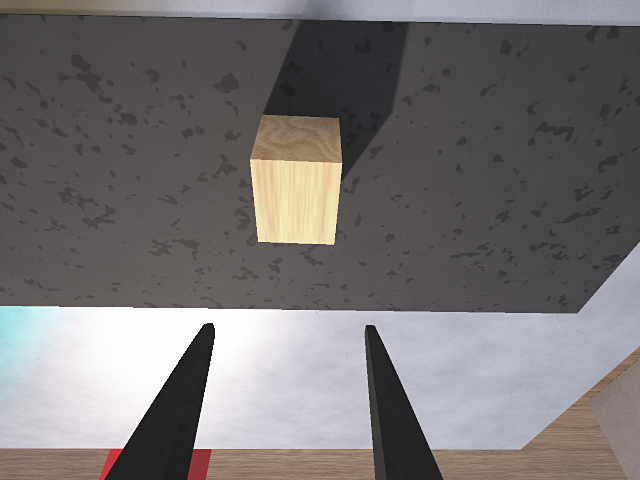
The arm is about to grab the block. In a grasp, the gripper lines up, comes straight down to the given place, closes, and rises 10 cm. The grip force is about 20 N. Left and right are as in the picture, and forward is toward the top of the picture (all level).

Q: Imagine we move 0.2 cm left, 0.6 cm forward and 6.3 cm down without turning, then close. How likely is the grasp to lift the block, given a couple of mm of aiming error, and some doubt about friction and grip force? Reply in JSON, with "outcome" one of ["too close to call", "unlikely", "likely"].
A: {"outcome": "unlikely"}

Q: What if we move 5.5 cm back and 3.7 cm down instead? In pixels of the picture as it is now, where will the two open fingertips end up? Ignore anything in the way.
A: [249, 324] and [350, 325]

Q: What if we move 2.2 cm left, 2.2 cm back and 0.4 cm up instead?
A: [167, 367] and [305, 368]
